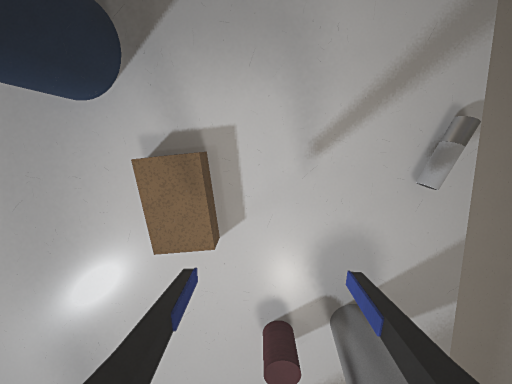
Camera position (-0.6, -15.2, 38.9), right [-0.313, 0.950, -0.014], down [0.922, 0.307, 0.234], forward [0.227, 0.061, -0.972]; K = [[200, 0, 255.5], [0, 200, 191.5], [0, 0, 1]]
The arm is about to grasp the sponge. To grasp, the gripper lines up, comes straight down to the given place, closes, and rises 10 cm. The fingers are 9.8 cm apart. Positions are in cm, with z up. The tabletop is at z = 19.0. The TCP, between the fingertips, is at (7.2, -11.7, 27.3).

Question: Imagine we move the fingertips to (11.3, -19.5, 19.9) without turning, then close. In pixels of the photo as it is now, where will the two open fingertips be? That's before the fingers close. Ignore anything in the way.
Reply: (136, 240) and (230, 242)

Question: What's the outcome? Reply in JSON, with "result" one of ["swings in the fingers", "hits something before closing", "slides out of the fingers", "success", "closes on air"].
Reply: {"result": "success"}

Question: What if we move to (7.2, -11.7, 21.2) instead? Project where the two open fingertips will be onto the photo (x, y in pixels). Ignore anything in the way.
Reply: (216, 233) and (318, 235)

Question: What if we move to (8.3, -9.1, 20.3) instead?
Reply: (239, 247) and (335, 249)

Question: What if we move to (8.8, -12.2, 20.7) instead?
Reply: (208, 244) and (306, 246)

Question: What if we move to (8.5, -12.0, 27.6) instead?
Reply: (186, 293) and (334, 296)

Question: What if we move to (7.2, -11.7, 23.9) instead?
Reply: (210, 248) and (328, 250)

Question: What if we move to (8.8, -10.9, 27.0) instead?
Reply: (204, 293) and (344, 296)

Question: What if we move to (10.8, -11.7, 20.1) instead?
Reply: (209, 259) and (302, 261)

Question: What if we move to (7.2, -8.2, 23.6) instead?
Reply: (249, 258) and (365, 260)
